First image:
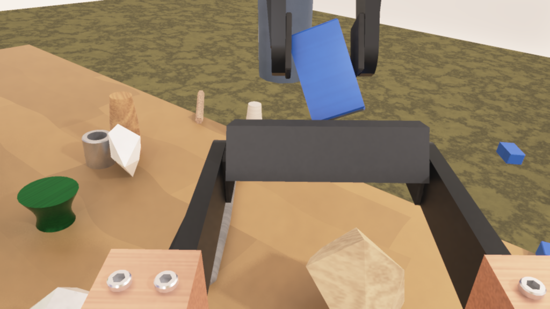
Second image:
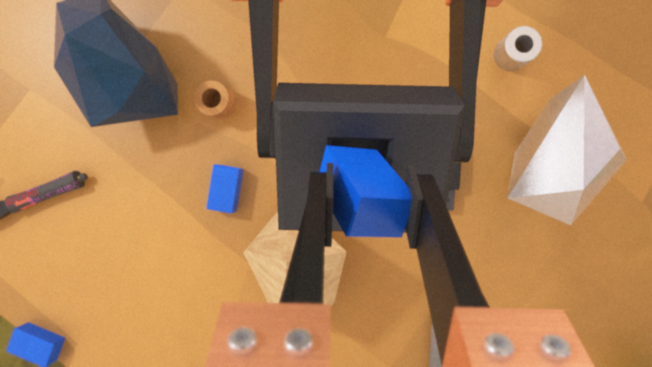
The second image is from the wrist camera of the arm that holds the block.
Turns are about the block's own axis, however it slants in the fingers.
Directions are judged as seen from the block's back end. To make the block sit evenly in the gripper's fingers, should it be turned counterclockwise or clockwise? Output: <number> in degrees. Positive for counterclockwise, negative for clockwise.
+12
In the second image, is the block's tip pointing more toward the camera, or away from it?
Away
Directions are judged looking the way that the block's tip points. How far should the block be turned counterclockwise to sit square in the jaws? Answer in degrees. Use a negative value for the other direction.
+12
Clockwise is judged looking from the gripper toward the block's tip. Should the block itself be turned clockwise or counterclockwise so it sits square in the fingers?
Counterclockwise
